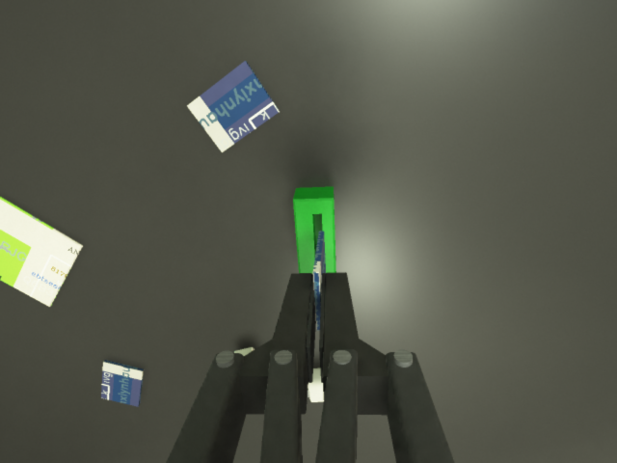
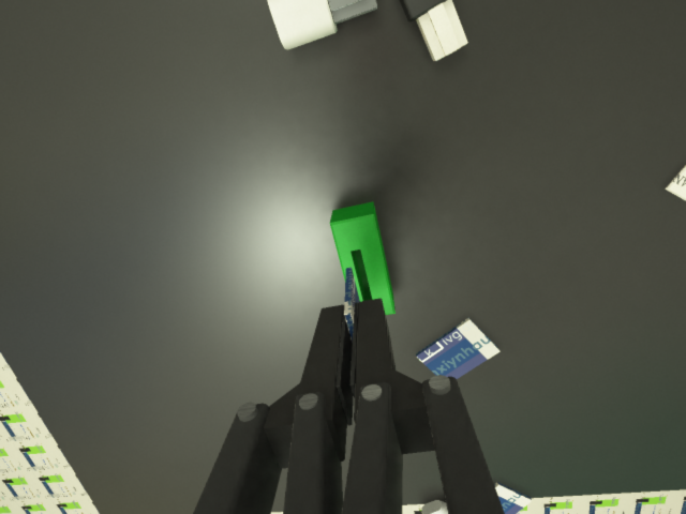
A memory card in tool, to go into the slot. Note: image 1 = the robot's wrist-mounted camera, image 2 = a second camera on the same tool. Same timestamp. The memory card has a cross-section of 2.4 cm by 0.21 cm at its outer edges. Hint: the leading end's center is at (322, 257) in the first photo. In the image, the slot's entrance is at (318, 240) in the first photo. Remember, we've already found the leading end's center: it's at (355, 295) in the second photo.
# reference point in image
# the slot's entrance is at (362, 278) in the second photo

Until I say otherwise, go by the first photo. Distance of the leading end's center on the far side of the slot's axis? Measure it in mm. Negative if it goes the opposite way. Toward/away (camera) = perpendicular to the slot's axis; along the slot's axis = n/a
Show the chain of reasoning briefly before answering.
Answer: The first photo: leading end at (322, 257), slot at (318, 240)
The second photo: leading end at (355, 295), slot at (362, 278)
Let g be the gap along the axis, d the offset away from the first photo's camera, and s the offset to the right in the first photo
s ≈ 2.3 mm
In the first photo it looks 6.7 mm out along the axis: 0.44 g + 0.9 d - 0.01 s = 6.7
In the second photo it looks 6.4 mm out along the axis: 0.47 g - 0.88 d + 0.13 s = 6.4
Solving: g = 14.1 mm, d = 0.6 mm
Final answer: 0.6
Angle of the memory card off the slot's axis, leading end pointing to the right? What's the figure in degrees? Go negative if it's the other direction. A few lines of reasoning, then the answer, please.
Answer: Leading end at (322, 257)
30 mm back along its center line: (318, 299)
If it were straight, that would be at (321, 298)
The difference has a component of 2.8 px to the left
At about 2.89 px/mm, that's 2.8 / 2.89 = 1.0 mm
Its rear end leans asin(1.0 / 30) = 2° that way, so its leading end points to the right
Final answer: 2
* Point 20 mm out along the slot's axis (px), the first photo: (316, 262)
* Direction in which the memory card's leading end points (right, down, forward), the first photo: [0.09, -0.42, 0.90]
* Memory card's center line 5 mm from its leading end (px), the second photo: (355, 301)
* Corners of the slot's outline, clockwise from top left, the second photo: (350, 251), (360, 249), (373, 304), (364, 305)
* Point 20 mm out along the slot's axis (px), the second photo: (361, 303)
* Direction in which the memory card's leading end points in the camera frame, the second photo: [0.02, -0.41, 0.91]
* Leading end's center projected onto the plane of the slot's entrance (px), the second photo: (356, 277)
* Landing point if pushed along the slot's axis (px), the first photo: (323, 241)
